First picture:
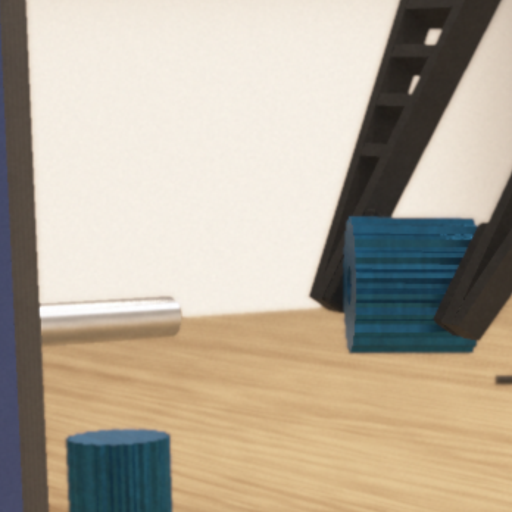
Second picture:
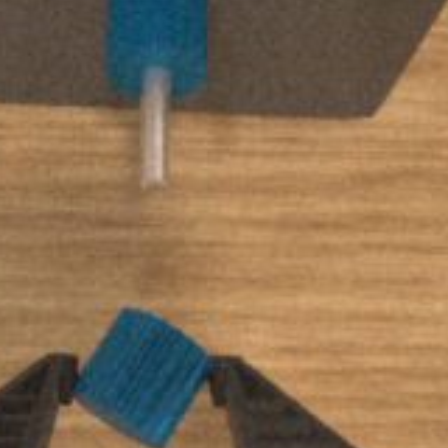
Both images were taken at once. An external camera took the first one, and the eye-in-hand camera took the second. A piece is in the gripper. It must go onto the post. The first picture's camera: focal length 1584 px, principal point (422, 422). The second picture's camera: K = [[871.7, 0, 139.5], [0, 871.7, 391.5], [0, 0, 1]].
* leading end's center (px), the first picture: (349, 285)
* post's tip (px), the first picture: (174, 316)
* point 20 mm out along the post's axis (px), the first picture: (288, 308)
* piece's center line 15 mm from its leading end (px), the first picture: (442, 285)
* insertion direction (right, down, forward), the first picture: [-0.77, 0.10, -0.62]
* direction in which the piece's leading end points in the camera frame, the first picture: [-0.99, 0.01, -0.14]
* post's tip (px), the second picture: (154, 188)
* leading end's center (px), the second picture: (167, 339)
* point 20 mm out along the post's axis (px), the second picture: (153, 278)
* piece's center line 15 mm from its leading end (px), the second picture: (127, 401)
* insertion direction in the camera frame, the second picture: [0.02, -0.98, 0.21]
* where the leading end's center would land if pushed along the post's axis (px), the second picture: (169, 183)
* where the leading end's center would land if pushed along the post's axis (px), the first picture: (164, 296)
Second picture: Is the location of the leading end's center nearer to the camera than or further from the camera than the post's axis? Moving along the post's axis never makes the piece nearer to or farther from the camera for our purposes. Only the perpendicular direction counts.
nearer
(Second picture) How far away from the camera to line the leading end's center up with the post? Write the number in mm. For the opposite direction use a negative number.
2
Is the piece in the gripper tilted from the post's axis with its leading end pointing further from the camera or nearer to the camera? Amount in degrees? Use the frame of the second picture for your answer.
further, 1 deg
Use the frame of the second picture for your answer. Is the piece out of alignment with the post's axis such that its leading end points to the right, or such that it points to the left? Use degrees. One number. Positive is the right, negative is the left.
31
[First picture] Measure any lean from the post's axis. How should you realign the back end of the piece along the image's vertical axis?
Tilt it up
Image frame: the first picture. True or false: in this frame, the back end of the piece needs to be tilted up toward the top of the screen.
True
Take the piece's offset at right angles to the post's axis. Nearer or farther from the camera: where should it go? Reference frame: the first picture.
nearer
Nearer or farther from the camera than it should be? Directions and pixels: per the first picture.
farther
